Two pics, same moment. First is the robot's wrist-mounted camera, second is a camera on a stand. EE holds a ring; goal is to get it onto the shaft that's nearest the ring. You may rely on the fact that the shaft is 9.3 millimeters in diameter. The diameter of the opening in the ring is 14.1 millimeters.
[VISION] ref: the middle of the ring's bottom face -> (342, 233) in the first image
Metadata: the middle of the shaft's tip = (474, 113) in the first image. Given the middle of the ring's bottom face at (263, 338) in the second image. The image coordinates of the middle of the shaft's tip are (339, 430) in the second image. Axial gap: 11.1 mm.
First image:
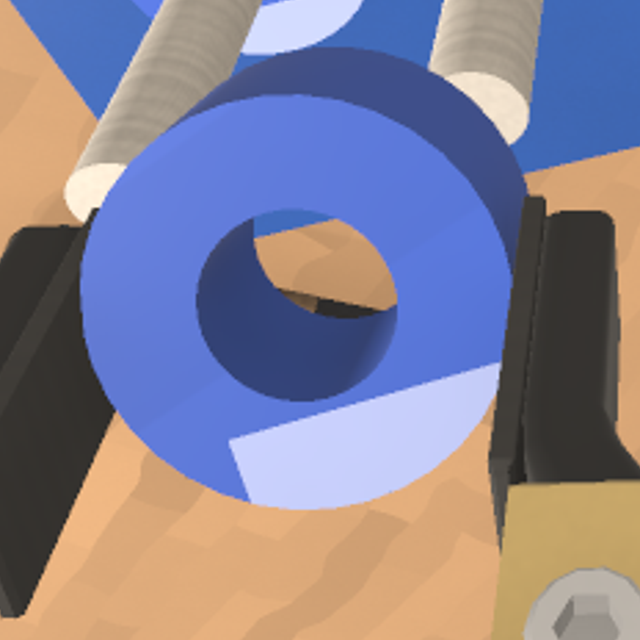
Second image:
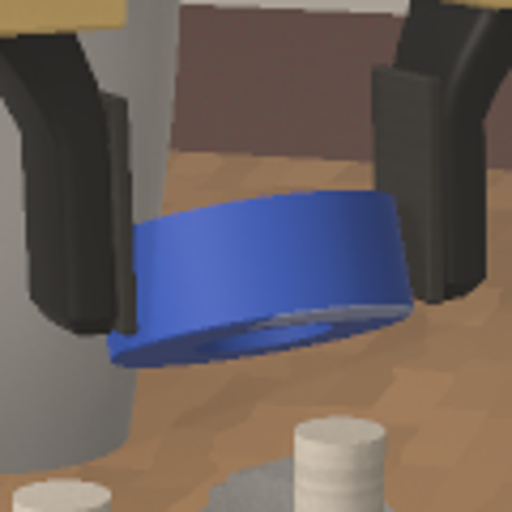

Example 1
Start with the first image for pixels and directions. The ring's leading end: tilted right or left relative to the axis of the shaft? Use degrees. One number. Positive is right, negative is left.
8
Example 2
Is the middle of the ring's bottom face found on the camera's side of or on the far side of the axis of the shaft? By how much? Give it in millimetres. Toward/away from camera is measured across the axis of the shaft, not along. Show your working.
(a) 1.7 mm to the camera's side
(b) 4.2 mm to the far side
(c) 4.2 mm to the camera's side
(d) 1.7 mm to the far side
The first image: leading end at (342, 233), shaft at (474, 113)
The second image: leading end at (263, 338), shaft at (339, 430)
Let g be the gap along the axis, d the offset away from the first image's camera, and s the offset to the right in the first image
s ≈ -8.2 mm
In the first image it looks 10.5 mm out along the axis: 0.7 g + 0.72 d + 0.04 s = 10.5
In the second image it looks 9.0 mm out along the axis: 0.95 g - 0.3 d + 0.04 s = 9.0
Solving: g = 11.1 mm, d = 4.2 mm
Answer: b
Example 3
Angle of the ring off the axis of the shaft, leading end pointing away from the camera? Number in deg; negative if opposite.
23
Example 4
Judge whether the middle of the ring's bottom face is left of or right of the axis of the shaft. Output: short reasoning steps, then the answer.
Leading end at (342, 233), shaft at (474, 113)
Gap along the axis ≈ 11.1 mm
Pushed straight on, it lands at (370, 131)
Its miss has a component of 97.3 px left
Scale that way ≈ 11.8 px/mm
Offset = 97.3 / 11.8 = 8.2 mm
Answer: Left
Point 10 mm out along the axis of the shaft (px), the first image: (458, 203)
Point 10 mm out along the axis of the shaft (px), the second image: (340, 336)
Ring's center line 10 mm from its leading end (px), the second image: (245, 239)
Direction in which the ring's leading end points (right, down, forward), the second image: [0.17, 0.98, -0.02]
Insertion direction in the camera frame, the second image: [-0.02, 0.94, 0.34]
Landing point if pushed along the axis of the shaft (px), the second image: (263, 445)
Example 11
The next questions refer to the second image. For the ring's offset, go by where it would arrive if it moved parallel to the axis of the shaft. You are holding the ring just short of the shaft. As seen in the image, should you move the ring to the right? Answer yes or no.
Yes
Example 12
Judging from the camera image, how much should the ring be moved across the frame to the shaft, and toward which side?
7.7 mm toward the right
